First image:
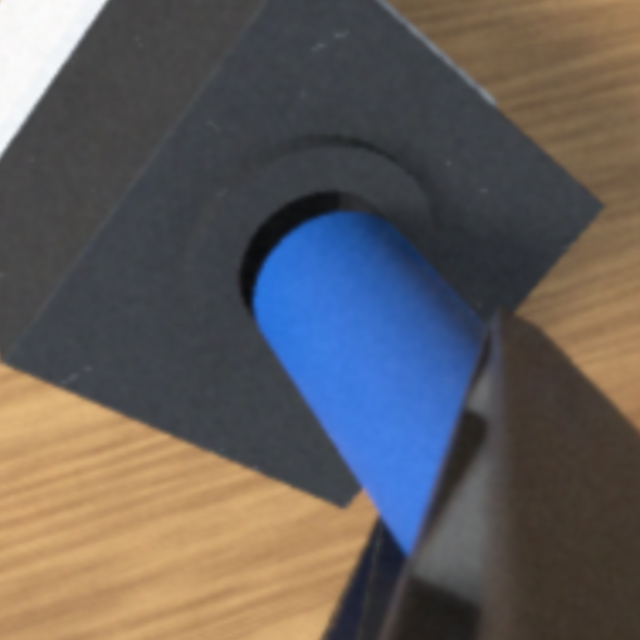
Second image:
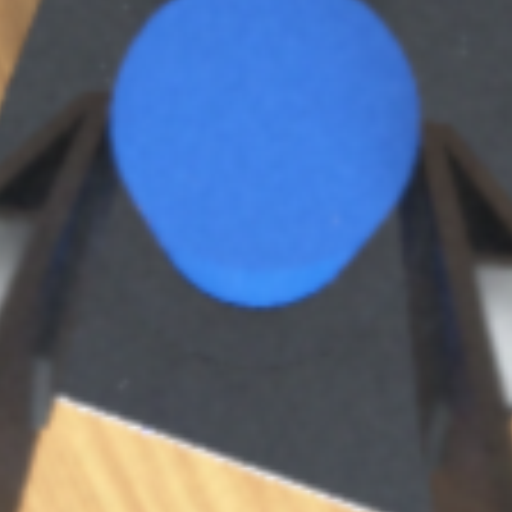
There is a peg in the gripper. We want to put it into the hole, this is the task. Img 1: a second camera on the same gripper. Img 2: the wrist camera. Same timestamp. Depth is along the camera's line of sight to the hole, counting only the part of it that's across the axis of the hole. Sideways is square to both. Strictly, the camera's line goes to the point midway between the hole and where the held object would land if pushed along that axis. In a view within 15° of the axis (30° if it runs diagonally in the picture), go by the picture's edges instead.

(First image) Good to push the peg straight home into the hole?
Yes. It's lined up and straight, so guide it straight in.
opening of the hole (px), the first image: (319, 268)
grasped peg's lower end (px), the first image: (335, 289)
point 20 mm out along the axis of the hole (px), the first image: (375, 340)
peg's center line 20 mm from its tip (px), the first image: (395, 365)
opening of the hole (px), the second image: (258, 204)
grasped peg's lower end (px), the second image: (259, 197)
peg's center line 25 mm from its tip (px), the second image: (261, 165)
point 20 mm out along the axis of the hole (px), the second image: (260, 181)
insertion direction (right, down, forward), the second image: [0.03, 0.15, 0.99]
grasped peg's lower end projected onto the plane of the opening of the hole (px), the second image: (258, 204)
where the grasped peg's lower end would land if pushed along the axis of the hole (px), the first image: (319, 268)
